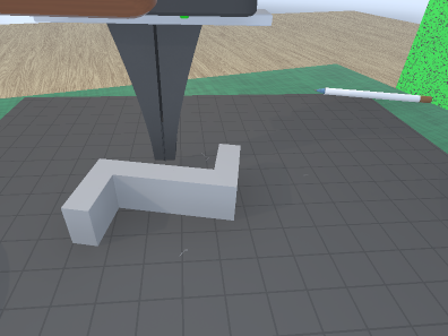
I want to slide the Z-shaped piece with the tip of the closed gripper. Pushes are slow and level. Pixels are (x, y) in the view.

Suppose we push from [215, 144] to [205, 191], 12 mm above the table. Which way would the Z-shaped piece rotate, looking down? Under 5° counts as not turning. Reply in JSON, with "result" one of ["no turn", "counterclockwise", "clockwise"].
{"result": "clockwise"}

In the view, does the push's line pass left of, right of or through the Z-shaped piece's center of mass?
Right of it

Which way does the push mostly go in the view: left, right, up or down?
down
